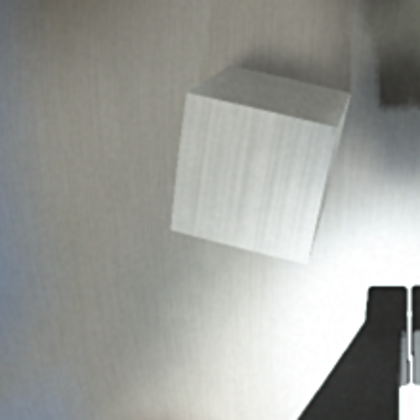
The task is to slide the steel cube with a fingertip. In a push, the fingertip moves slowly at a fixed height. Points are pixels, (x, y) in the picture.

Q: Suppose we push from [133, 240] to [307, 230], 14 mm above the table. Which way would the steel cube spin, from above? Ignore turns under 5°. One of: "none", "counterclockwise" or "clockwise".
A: counterclockwise

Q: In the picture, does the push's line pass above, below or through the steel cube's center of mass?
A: Below it

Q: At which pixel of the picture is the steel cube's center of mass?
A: [264, 157]
